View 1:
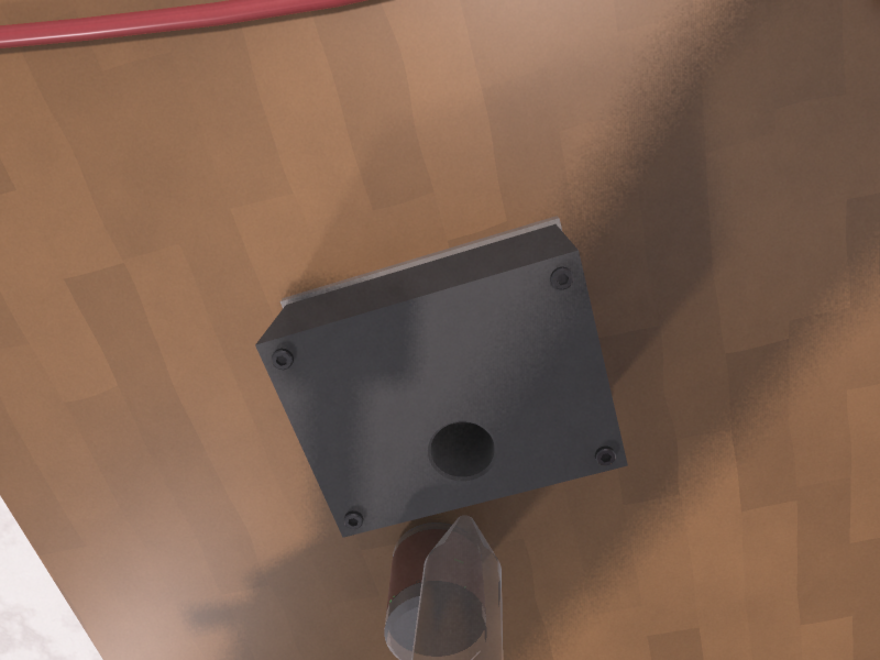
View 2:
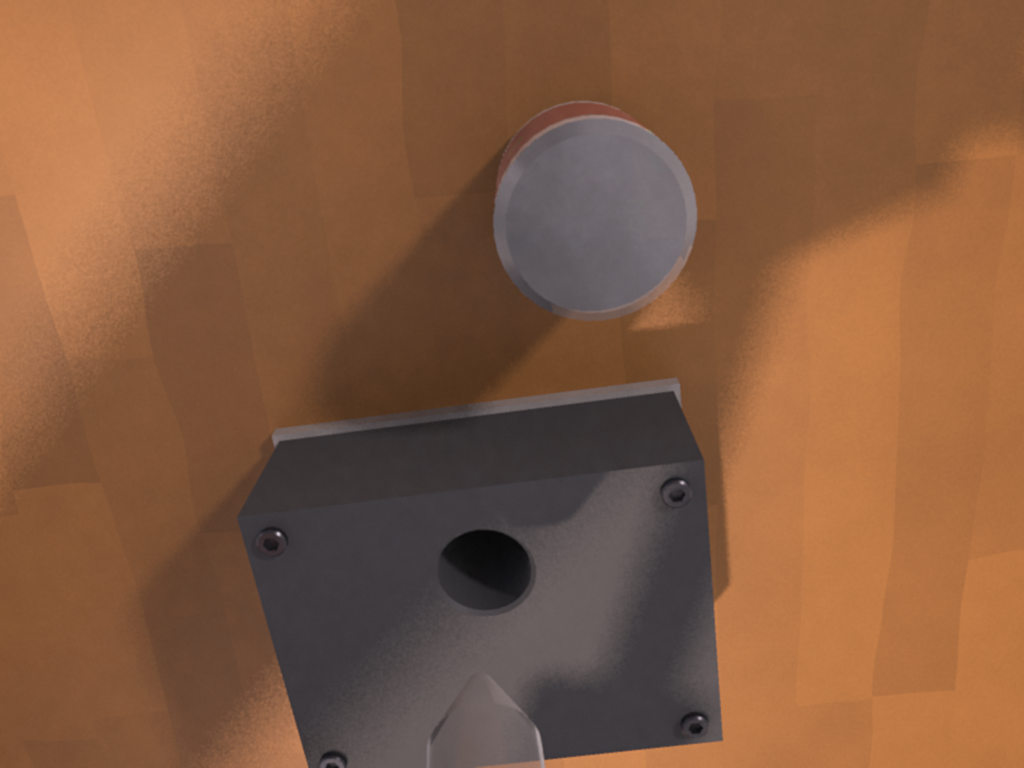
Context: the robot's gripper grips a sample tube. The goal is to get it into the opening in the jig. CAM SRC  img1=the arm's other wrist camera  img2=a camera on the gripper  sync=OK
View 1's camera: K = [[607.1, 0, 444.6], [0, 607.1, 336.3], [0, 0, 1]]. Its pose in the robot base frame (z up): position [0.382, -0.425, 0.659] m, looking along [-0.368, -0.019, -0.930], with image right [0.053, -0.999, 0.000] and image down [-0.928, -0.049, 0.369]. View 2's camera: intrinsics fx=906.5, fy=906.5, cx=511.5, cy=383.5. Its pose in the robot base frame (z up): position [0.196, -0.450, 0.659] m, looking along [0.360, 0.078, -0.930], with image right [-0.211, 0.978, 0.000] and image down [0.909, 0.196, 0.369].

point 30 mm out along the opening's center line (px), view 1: (466, 522)
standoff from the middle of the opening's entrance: 30 mm
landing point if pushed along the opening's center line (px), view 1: (461, 450)
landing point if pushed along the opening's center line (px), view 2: (485, 574)
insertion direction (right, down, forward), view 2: [0.00, -0.37, 0.93]
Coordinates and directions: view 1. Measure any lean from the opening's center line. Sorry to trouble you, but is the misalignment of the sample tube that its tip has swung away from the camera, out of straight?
No
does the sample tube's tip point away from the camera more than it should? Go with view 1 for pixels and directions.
no
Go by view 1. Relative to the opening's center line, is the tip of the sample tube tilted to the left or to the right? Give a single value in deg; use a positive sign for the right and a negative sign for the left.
4.1
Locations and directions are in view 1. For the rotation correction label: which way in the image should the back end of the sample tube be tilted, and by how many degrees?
Right, 4.1°
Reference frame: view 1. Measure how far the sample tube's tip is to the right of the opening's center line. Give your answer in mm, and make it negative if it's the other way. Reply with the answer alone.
0
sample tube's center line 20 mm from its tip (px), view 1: (461, 591)
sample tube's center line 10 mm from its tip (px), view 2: (482, 728)
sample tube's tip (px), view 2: (479, 683)
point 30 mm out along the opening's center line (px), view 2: (478, 681)
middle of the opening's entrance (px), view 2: (484, 573)
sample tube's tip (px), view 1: (465, 522)
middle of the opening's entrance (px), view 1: (462, 451)
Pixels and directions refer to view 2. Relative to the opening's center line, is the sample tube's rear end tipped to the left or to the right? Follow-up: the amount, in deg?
4.3° right
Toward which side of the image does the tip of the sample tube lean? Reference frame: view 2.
Left
